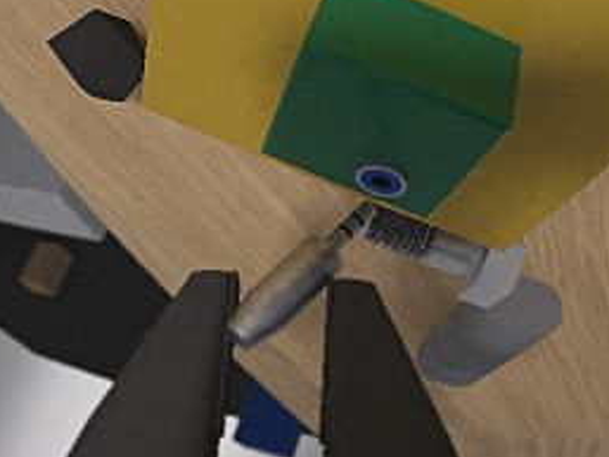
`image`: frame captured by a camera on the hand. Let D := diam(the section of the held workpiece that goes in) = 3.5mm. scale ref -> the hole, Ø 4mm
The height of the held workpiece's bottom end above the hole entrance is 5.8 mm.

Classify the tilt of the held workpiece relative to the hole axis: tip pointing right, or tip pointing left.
Right

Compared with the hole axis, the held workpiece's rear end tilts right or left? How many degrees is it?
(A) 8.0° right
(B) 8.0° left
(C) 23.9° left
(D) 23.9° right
C

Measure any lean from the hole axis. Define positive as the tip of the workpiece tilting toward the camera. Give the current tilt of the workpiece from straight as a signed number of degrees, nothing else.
-4.2

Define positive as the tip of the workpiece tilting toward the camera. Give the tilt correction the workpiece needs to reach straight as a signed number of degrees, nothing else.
4.2

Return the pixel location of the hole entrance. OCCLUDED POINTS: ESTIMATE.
(381, 181)

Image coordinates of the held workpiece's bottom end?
(370, 206)

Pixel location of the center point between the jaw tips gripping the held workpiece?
(283, 280)

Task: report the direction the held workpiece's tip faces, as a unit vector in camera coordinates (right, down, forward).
[0.66, -0.52, 0.54]

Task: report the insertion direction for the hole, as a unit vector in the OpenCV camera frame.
[0.30, -0.74, 0.61]

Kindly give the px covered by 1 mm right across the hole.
5.1

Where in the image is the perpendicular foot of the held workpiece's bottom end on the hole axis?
(374, 206)

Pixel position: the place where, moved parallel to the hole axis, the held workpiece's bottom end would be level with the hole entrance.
(377, 181)

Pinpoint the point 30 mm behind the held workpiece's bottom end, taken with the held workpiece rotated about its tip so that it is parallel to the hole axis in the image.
(327, 351)

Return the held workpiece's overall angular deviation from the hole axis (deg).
24.3°
